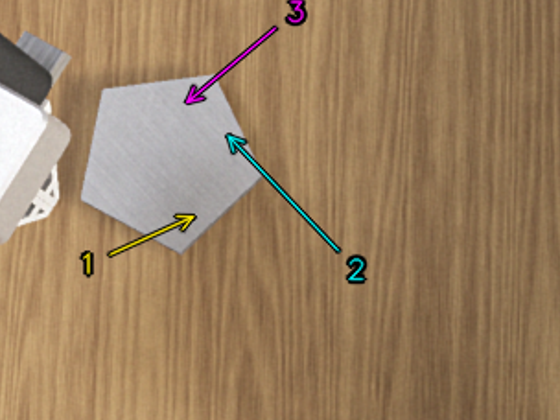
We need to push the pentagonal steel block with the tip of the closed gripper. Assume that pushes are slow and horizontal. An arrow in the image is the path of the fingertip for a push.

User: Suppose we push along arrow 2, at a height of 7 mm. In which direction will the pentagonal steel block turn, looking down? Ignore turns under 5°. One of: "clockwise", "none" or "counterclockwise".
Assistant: counterclockwise
